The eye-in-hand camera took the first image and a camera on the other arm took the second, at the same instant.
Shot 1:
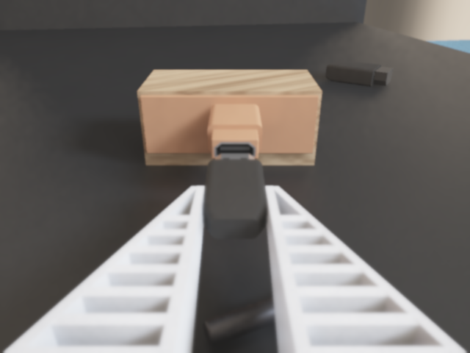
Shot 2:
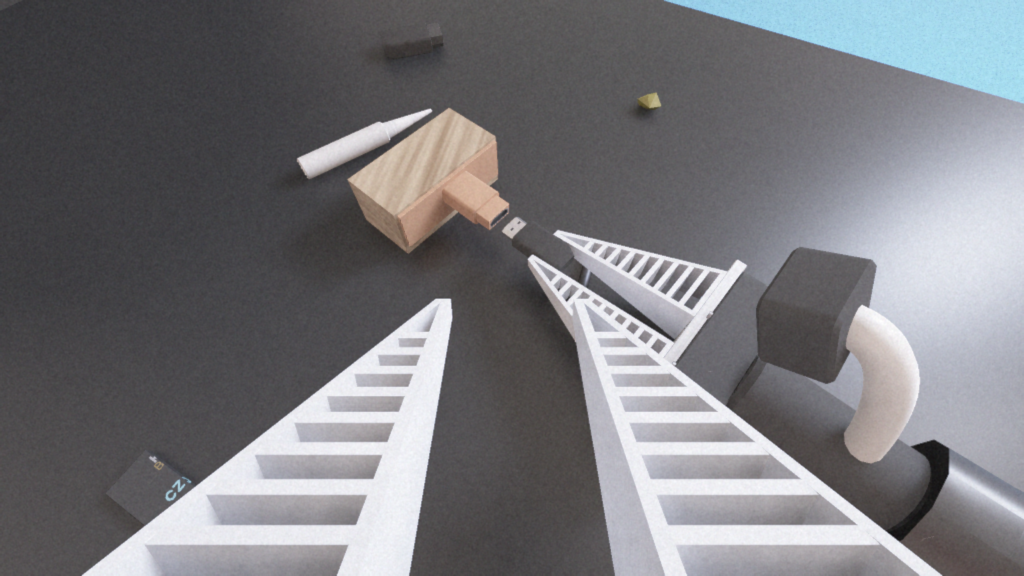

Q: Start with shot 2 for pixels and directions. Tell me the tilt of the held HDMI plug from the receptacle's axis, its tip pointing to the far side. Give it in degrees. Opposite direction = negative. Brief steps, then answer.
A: If it were straight, the held HDMI plug would be seen about 65° from end-on
It's seen about 66° from end-on
Its tail end leans 66 - 65 = 1° to the far side, so its tip points to the near side
Answer: -1
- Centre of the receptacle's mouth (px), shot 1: [234, 149]
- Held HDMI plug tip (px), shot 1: [234, 159]
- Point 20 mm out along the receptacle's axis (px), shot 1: [234, 174]
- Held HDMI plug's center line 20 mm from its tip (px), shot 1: [234, 187]
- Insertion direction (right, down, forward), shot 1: [0.00, -0.47, 0.88]
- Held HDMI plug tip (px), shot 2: [509, 224]
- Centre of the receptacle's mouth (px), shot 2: [499, 217]
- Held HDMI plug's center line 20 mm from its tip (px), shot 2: [536, 243]
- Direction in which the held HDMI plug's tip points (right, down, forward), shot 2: [-0.75, -0.57, 0.33]
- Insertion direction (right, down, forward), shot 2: [-0.75, -0.57, 0.34]
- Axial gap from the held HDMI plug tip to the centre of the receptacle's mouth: 8.3 mm
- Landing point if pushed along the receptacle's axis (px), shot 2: [499, 217]
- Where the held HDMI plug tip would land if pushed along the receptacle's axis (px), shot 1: [234, 149]
